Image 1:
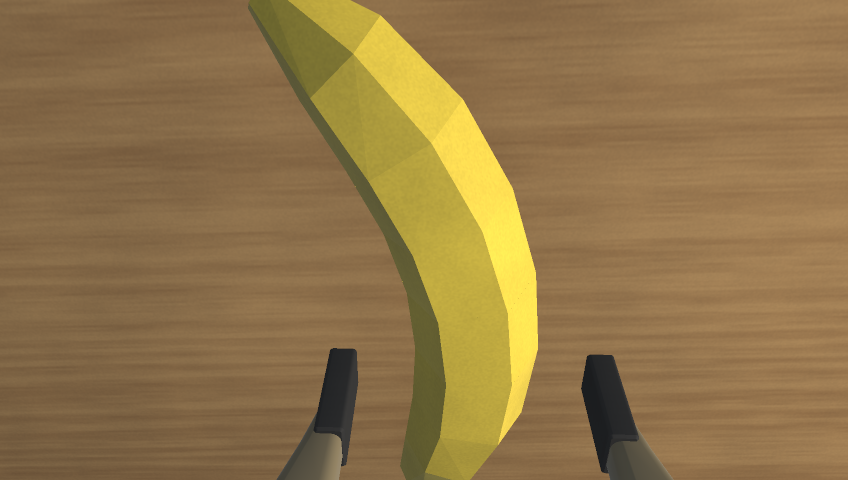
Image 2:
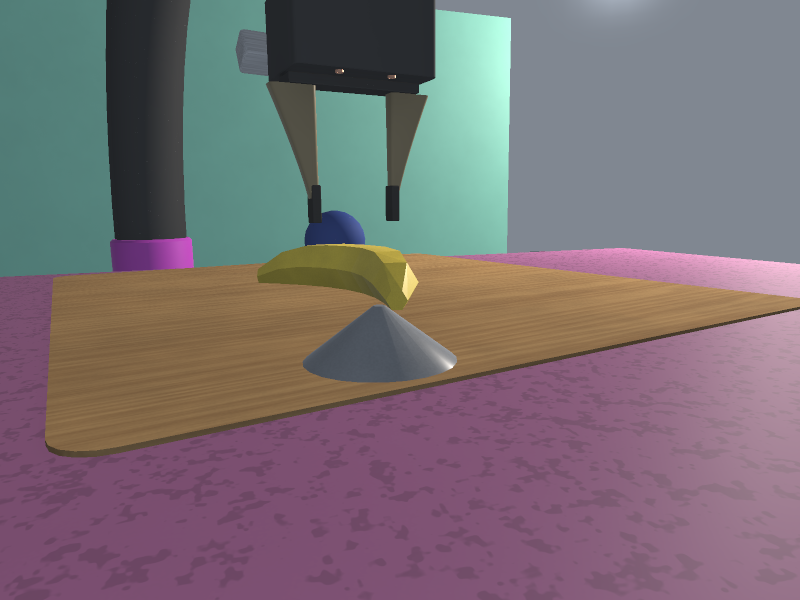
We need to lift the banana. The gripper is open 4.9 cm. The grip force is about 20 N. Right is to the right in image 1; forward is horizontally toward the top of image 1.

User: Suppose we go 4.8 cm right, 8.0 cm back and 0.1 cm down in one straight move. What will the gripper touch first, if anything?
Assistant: Nothing
